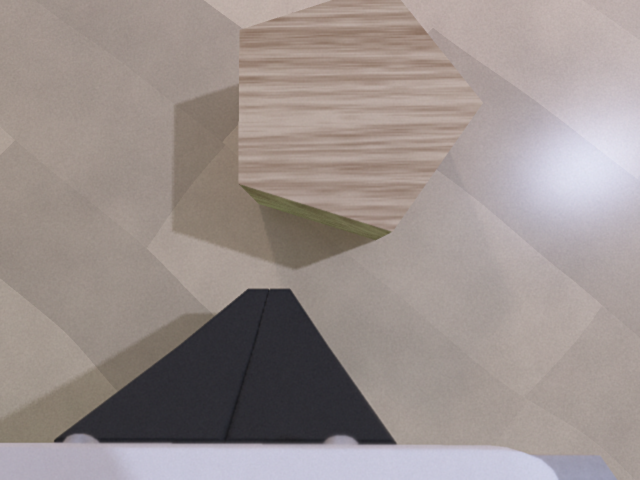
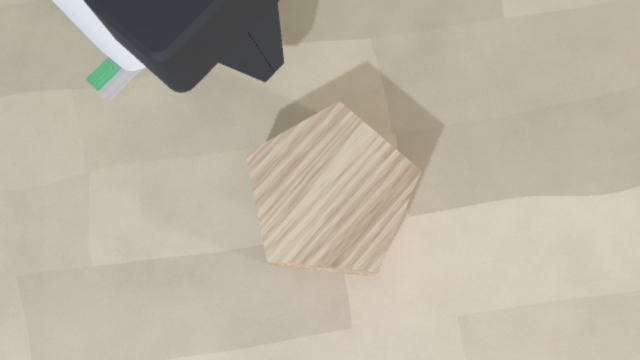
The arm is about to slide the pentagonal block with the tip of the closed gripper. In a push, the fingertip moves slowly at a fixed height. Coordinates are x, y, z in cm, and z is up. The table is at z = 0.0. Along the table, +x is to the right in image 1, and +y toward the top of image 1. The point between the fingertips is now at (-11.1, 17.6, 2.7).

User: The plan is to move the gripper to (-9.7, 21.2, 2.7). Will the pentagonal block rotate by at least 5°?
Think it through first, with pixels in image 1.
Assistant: The push goes from (270, 296) to (320, 169).
In image 1, it goes mostly up.
The center of mass is at (344, 126). Projected to the push's height, it's at (346, 111).
The push's line passes through the center of mass.
Pushing up, through the center of mass, slides it with almost no turn.
Answer: No
